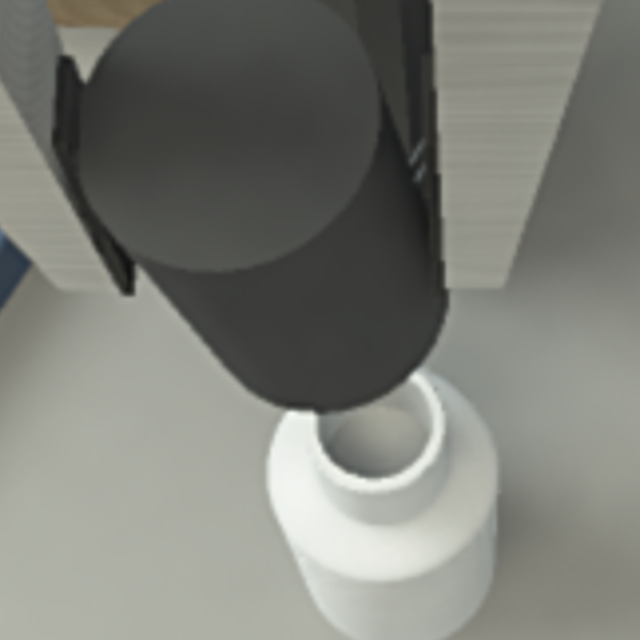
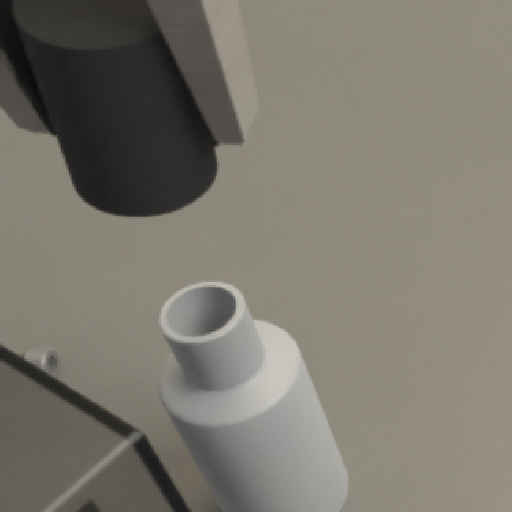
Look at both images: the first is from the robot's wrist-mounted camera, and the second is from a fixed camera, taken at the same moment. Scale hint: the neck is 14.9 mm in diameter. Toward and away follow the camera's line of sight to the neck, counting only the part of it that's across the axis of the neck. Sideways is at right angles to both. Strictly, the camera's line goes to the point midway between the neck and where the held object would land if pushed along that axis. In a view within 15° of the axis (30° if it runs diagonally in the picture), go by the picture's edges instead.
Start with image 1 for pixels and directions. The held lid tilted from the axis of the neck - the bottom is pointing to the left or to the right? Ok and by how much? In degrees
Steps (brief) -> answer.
Bottom at (327, 296)
30 mm back along its center line: (226, 126)
If it were straight, that would be at (288, 120)
The difference has a component of 61.7 px to the left
At about 14.97 px/mm, that's 61.7 / 14.97 = 4.1 mm
Its back end leans asin(4.1 / 30) = 8° that way, so its bottom points to the right
=> 8 deg right

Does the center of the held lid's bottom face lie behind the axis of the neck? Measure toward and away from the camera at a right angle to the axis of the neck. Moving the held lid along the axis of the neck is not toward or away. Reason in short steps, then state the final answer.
Image 1: bottom at (327, 296), neck at (374, 423)
Image 2: bottom at (146, 171), neck at (201, 310)
Let g be the gap along the axis, d the offset away from image 1's camera, and s the offset to the right in image 1
s ≈ -1.9 mm
In image 1 it looks 11.2 mm out along the axis: 0.32 g + 0.95 d + 0.02 s = 11.2
In image 2 it looks 22.9 mm out along the axis: 0.73 g - 0.62 d + 0.29 s = 22.9
Solving: g = 32.8 mm, d = 0.8 mm
=> yes

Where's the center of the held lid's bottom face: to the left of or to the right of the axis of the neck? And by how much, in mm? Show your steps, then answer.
Bottom at (327, 296), neck at (374, 423)
Gap along the axis ≈ 32.8 mm
Pushed straight on, it lands at (354, 419)
Its miss has a component of 18.7 px to the left
Scale that way ≈ 9.65 px/mm
Offset = 18.7 / 9.65 = 1.9 mm
=> 1.9 mm left

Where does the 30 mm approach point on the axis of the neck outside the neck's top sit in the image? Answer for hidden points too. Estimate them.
(353, 312)

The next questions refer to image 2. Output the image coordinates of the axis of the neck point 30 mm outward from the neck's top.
(141, 182)

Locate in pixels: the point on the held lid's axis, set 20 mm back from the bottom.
(116, 65)

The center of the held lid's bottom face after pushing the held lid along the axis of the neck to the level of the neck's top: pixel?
(211, 313)
